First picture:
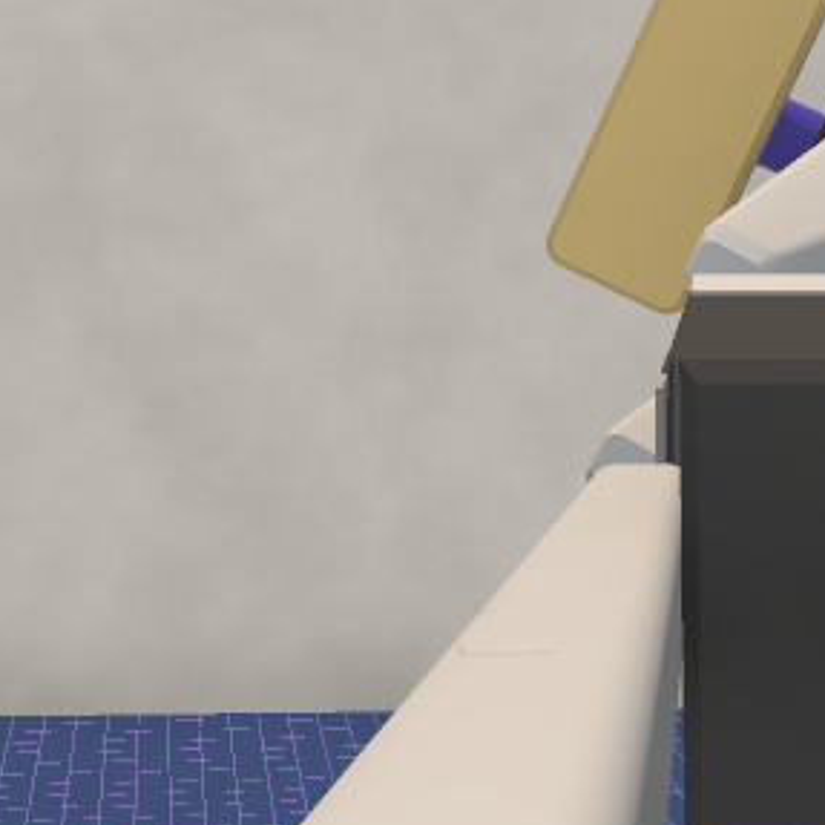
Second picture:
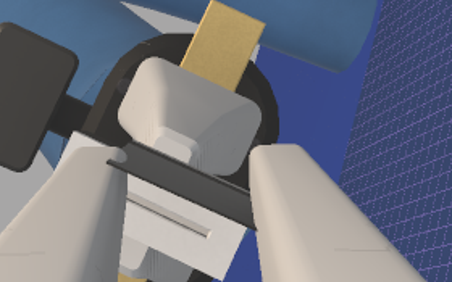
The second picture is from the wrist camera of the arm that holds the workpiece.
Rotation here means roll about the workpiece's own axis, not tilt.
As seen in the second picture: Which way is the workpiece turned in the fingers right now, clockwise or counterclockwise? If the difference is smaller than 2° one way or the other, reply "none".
Clockwise
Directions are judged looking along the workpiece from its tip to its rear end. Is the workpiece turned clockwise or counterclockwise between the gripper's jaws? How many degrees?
Counterclockwise, 25°
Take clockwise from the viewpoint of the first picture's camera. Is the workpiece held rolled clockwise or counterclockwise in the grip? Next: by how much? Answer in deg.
Counterclockwise, 25°
